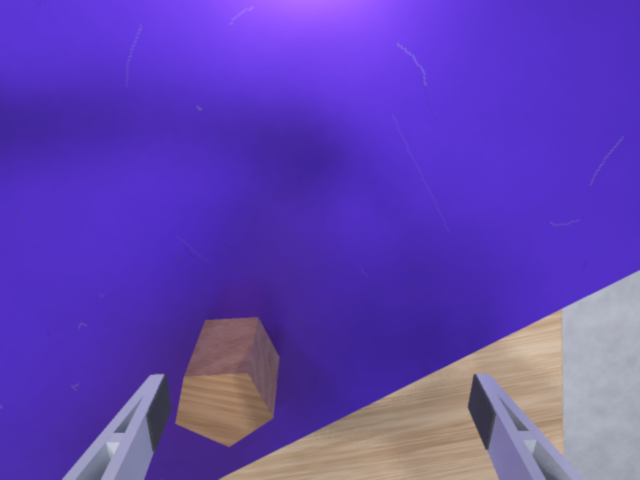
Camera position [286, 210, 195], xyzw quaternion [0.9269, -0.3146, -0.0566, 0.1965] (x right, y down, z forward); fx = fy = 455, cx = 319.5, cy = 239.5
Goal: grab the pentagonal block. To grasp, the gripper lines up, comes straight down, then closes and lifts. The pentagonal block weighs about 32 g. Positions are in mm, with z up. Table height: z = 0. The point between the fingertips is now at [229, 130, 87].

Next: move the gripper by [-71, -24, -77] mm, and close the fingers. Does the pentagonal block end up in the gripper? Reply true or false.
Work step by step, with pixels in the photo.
Open fingertips: [145, 381] and [325, 381]
Their height above the table: 10 mm
Way in: clear.
The fingers overlap it by 33 mm from their tips.
Width at the pads: 42 mm
Once gripped, the pads press on it head-on.
Weight: about 32 g
Center of mass: [229, 376], 13 mm horizontally from the middle of where it's gripped
The pads can hold that.
Answer: true
